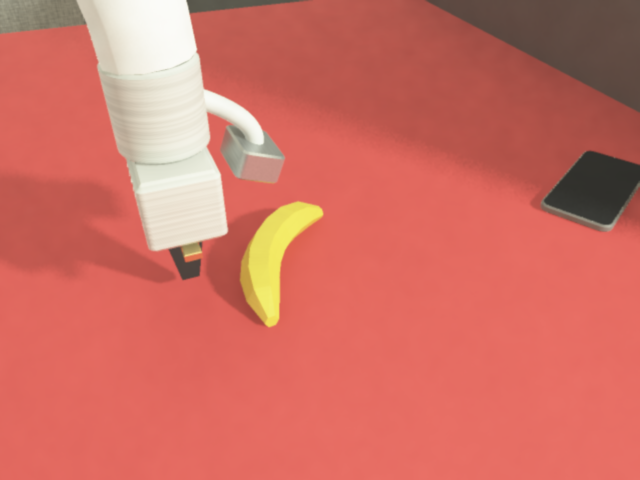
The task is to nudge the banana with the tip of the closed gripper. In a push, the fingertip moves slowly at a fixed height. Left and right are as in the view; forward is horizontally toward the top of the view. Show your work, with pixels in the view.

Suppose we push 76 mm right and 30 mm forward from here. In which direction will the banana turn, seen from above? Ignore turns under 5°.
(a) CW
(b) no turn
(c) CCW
Center of mass: [274, 248]
Path: [190, 275] to [280, 252]
Looking along the push, its line passes 10 mm right of the center of mass.
Pushing on the right turns it counterclockwise.
Answer: c
